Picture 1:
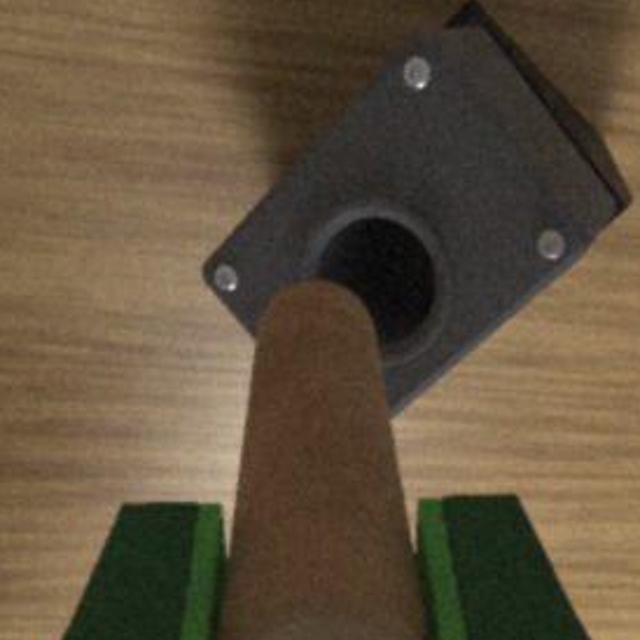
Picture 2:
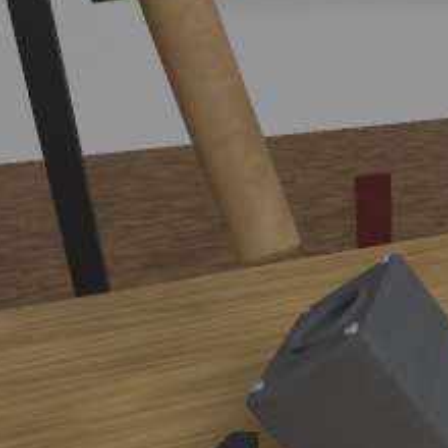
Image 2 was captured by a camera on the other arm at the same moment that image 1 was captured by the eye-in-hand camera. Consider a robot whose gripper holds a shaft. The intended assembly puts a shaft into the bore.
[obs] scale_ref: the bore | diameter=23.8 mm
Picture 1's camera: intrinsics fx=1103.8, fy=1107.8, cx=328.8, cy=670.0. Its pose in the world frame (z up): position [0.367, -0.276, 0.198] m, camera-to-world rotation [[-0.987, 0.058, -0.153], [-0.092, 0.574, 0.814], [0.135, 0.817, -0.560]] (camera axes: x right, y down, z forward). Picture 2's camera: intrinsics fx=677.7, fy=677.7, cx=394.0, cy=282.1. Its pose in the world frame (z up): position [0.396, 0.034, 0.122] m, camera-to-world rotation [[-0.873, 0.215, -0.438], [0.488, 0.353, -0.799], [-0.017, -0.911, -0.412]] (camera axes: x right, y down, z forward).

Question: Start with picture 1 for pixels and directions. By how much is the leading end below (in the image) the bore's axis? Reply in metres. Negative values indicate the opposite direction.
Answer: 0.004

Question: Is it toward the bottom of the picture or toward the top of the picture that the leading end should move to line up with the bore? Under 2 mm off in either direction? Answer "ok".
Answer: up

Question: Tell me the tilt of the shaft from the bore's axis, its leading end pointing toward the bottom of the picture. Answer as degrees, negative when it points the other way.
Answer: -3

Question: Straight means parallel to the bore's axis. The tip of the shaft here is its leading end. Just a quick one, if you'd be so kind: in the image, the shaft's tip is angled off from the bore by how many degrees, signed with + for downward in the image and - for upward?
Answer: -3°

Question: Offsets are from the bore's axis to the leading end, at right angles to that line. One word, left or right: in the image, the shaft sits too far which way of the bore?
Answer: left

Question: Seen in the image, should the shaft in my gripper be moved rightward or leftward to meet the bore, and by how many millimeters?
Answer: Rightward, 3 mm

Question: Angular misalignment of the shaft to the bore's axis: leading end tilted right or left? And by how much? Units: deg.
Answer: 19 degrees left

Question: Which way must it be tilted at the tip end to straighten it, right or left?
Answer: right

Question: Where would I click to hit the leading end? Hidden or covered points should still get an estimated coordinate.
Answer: (316, 339)

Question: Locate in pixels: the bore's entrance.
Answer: (372, 285)

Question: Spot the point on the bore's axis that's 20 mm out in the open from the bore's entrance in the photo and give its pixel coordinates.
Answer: (340, 308)

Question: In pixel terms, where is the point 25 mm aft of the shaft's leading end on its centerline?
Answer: (317, 387)

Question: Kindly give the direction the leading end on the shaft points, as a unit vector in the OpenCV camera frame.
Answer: [-0.02, -0.55, 0.84]

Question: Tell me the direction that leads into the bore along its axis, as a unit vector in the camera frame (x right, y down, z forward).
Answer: [0.31, -0.48, 0.82]

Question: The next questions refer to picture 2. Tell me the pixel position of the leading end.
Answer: (271, 256)

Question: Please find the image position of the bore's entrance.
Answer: (324, 316)

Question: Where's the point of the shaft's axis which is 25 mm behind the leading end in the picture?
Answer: (242, 178)

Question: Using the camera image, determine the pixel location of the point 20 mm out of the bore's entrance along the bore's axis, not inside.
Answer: (285, 268)

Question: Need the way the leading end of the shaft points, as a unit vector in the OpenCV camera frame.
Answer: [0.32, 0.94, 0.15]

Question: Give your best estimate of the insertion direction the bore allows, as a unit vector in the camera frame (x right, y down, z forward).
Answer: [0.59, 0.77, 0.25]

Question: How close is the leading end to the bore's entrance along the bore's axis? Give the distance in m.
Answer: 0.026 m

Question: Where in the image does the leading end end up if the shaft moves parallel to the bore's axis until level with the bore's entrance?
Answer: (323, 321)

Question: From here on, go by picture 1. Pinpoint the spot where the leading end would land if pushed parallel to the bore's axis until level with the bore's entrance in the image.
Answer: (359, 306)
